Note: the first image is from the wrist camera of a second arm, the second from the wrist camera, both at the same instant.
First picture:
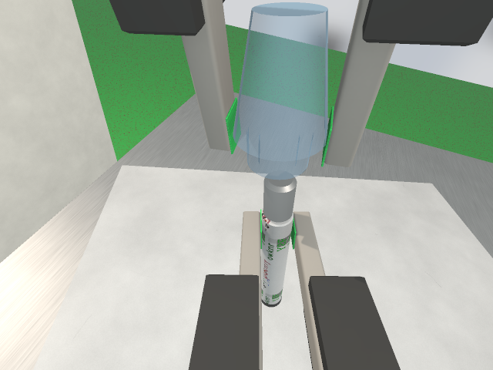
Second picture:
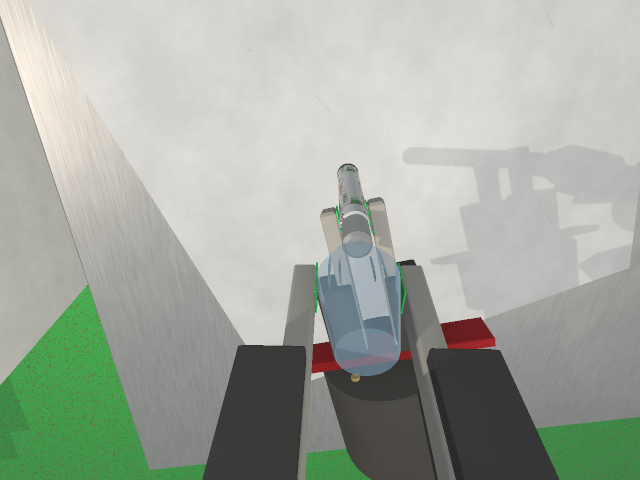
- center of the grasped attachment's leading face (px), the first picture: (277, 160)
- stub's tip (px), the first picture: (280, 178)
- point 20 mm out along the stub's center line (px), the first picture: (284, 134)
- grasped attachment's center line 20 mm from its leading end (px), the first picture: (281, 108)
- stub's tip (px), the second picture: (357, 246)
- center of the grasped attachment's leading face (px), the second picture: (355, 264)
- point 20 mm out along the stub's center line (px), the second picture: (361, 272)
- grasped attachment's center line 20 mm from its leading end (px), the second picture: (359, 295)
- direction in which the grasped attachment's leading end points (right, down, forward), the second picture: [0.03, -0.47, 0.88]
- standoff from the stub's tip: 11 mm
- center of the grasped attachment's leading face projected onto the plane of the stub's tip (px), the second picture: (354, 251)
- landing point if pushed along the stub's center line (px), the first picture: (275, 181)
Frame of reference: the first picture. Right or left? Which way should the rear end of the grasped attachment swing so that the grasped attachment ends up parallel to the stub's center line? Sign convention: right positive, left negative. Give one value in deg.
0
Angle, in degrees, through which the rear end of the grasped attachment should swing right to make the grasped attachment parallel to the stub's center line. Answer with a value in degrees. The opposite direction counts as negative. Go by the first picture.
0
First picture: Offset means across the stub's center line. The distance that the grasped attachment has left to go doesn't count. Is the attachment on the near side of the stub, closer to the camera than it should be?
Yes
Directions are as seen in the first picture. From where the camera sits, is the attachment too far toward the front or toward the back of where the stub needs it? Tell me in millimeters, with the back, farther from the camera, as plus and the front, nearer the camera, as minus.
-2 mm
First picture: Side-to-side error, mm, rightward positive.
-2 mm
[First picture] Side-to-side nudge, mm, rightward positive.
2 mm
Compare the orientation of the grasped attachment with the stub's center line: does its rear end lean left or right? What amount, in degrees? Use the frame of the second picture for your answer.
0°
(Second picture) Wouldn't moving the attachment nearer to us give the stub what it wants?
Yes
